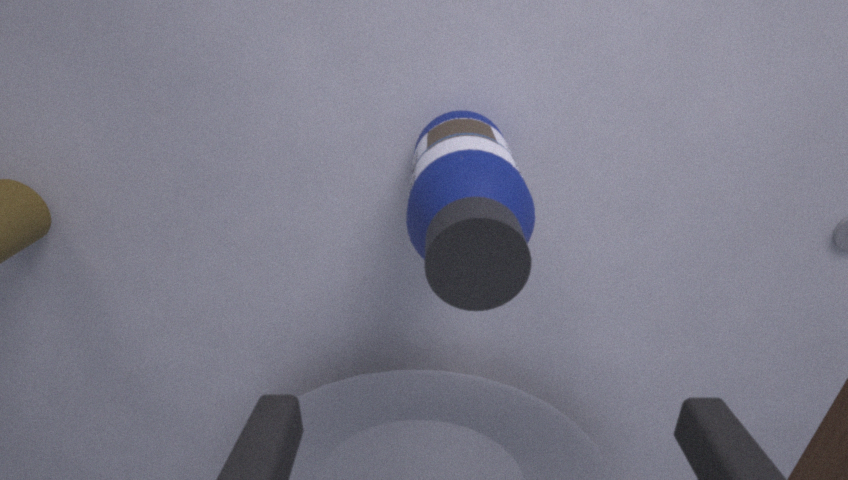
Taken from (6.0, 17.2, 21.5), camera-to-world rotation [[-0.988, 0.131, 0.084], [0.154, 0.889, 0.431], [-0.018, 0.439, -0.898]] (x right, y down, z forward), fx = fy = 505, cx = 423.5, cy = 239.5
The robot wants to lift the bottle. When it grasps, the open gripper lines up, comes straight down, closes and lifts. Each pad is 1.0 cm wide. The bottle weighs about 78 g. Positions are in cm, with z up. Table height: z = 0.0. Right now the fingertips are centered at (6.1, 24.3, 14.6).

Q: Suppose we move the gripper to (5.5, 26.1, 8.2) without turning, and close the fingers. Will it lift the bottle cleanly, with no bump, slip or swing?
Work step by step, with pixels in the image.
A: Open fingertips: (382, 302) and (604, 303)
Their height above the table: 8.2 cm
Way in: clear.
Between the pads: nothing. They close 0.3 cm to the side of it.
Answer: No
